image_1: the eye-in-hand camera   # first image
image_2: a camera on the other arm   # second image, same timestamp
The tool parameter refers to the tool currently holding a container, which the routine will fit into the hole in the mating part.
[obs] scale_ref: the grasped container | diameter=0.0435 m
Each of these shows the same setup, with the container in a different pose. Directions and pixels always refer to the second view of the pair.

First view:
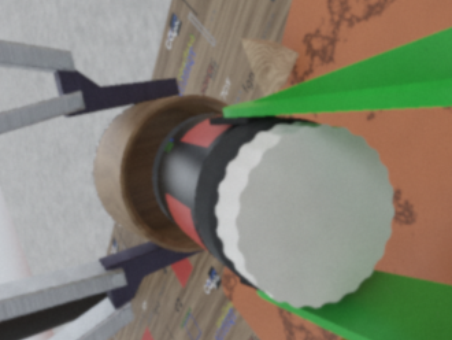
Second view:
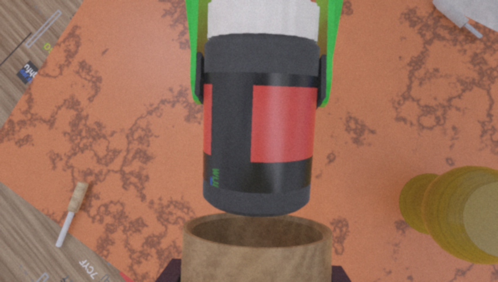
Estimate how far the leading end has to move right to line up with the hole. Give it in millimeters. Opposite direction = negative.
1

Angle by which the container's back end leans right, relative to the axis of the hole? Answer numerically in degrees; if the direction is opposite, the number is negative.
0
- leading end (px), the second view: (255, 198)
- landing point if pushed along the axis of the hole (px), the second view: (255, 226)
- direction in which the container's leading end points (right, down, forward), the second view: [-0.03, 0.99, 0.16]

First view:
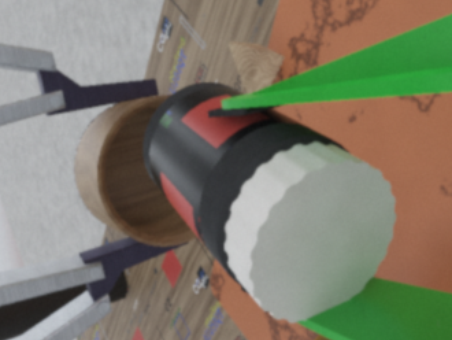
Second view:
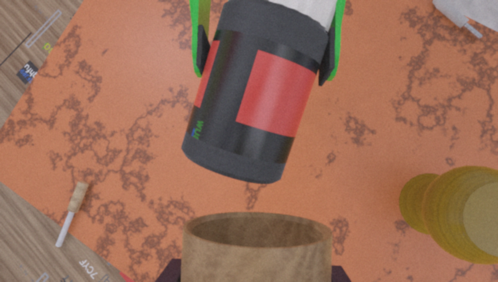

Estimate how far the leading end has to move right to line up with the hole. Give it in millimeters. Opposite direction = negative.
12

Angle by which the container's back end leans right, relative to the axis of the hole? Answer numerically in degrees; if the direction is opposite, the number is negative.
16
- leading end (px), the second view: (230, 165)
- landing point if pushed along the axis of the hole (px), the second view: (228, 223)
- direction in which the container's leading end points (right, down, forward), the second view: [-0.31, 0.94, 0.12]

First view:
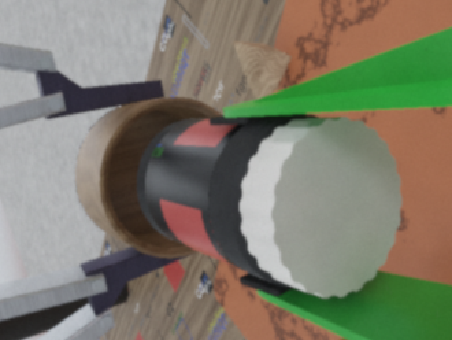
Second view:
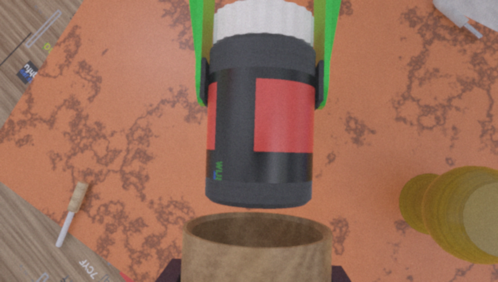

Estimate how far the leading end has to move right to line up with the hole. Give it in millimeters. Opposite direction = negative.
0

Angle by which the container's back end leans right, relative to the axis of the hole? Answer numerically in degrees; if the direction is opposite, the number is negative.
0
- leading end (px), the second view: (257, 199)
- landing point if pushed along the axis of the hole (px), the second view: (257, 226)
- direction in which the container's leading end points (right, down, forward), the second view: [-0.03, 1.00, -0.02]

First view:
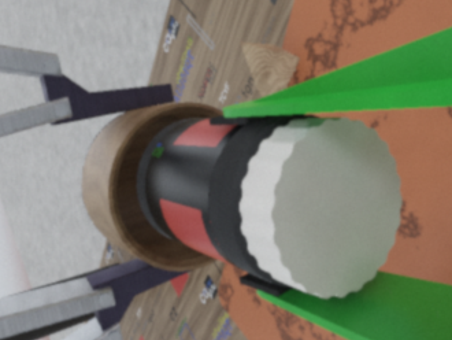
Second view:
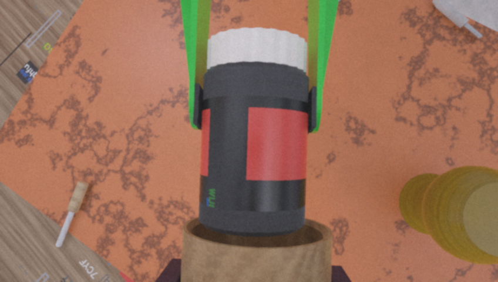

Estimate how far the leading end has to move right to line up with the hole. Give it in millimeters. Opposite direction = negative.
2

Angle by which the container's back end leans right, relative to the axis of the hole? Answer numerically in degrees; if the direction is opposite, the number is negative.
0
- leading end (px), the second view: (251, 223)
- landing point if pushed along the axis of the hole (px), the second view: (251, 225)
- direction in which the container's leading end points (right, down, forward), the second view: [-0.03, 1.00, -0.02]

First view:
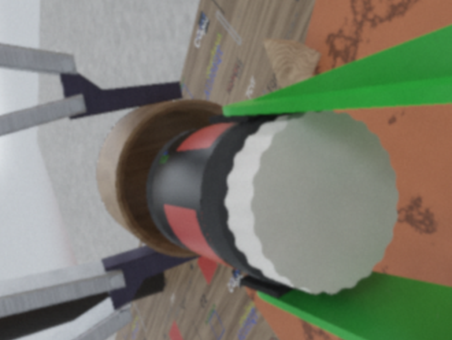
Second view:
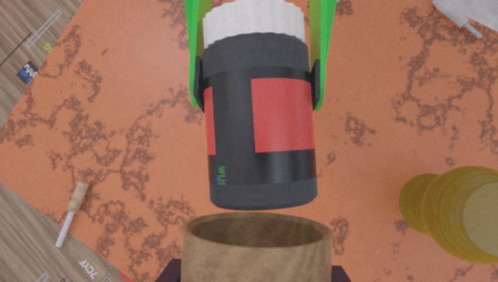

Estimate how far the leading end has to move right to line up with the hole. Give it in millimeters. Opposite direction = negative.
-2

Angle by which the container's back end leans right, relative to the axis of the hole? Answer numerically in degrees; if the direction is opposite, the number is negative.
-5
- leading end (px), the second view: (263, 201)
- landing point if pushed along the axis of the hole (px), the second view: (263, 227)
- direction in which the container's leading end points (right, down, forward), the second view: [0.06, 1.00, -0.03]

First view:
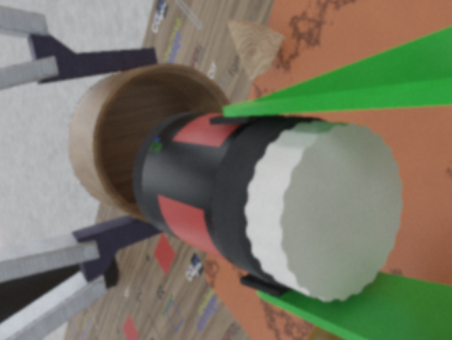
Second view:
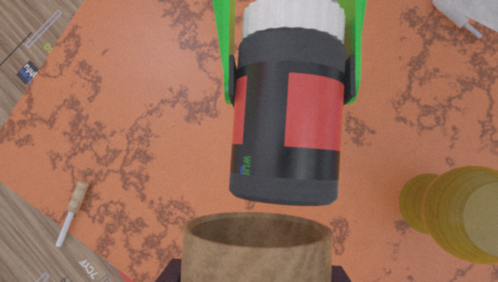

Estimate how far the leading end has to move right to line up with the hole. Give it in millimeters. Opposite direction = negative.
-10

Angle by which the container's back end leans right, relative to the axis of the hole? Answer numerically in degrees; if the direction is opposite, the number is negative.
2
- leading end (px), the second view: (281, 197)
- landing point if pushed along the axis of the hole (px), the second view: (280, 228)
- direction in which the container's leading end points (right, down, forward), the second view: [-0.07, 1.00, -0.04]
